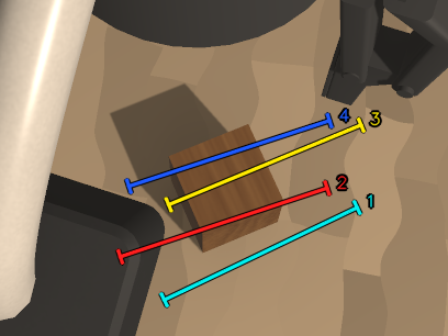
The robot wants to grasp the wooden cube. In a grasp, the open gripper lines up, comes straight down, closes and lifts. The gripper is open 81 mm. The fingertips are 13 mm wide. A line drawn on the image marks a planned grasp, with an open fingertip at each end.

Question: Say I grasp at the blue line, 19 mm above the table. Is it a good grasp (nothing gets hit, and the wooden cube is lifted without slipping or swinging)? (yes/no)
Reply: yes
